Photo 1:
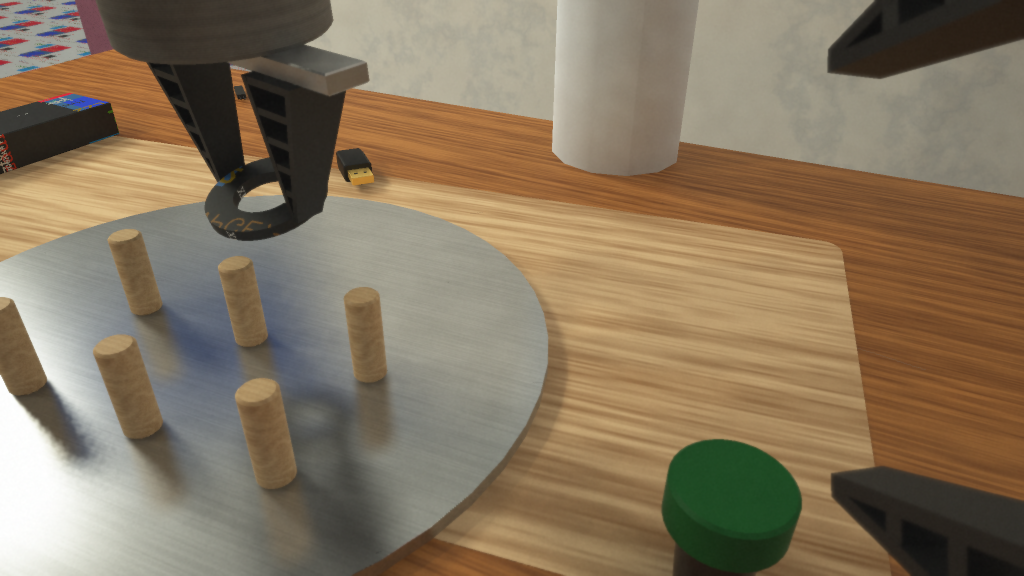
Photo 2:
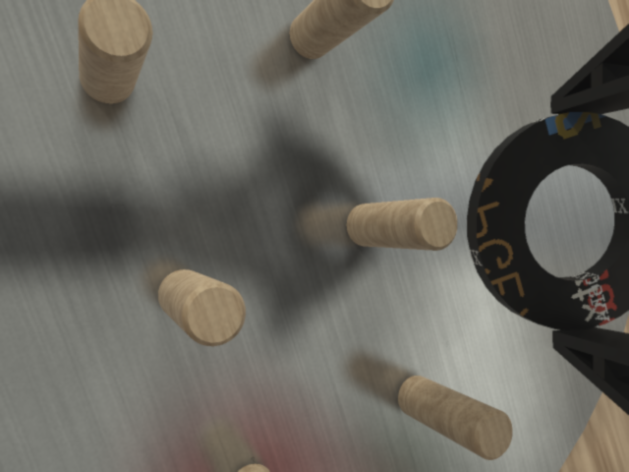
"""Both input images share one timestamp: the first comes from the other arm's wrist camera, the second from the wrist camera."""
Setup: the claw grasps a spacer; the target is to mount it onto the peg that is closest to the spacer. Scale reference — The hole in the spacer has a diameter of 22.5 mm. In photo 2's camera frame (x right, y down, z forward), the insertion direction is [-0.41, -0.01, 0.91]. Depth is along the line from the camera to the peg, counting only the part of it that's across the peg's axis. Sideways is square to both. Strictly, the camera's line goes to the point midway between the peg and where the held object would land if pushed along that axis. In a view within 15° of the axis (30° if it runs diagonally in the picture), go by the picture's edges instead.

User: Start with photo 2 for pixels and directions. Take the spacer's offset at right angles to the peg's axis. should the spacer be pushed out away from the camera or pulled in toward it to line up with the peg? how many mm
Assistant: pulled in toward the camera, 17.5 mm
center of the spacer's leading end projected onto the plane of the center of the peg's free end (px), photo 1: [277, 244]
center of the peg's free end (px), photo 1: [235, 262]
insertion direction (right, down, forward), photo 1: [-0.01, 0.85, 0.53]
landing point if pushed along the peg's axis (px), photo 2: [500, 222]
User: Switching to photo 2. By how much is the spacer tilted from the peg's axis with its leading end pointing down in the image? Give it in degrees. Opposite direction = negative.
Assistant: -3
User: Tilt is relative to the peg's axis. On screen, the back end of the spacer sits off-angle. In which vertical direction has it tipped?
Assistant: Down
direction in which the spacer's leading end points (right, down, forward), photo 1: [0.11, 0.69, 0.71]
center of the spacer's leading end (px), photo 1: [269, 201]
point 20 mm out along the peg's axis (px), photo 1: [223, 211]
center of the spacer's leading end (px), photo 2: [564, 221]
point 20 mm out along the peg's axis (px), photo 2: [507, 223]
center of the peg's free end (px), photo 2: [438, 224]
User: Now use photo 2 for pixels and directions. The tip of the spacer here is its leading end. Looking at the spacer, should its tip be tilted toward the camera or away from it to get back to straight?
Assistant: toward
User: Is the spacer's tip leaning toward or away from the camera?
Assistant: It's leaning away from the camera.
